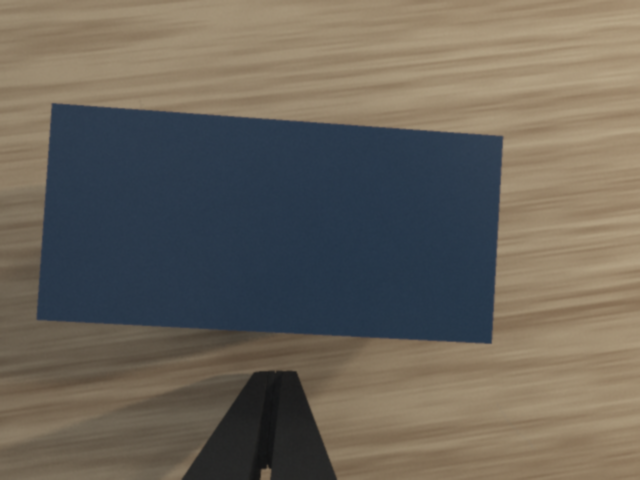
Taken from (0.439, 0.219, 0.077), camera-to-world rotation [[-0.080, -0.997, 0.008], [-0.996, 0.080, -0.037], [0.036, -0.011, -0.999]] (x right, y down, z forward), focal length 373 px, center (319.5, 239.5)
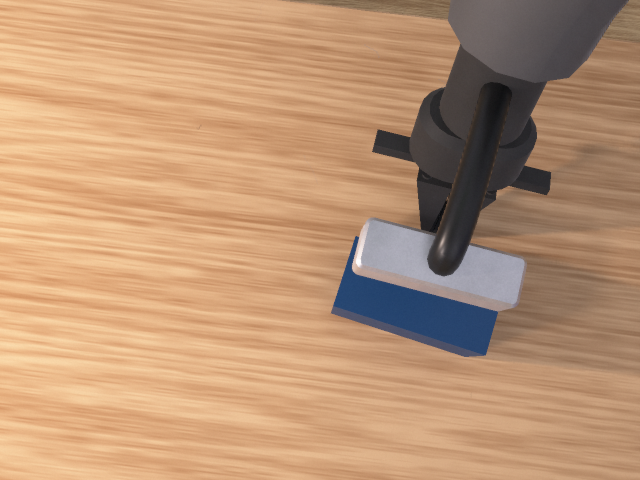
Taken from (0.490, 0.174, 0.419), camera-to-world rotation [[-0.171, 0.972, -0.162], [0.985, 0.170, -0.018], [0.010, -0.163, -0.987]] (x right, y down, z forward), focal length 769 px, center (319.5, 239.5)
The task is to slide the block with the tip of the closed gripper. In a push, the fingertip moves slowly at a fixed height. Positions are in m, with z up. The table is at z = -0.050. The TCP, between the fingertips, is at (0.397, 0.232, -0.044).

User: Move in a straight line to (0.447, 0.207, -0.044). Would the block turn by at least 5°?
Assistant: Yes
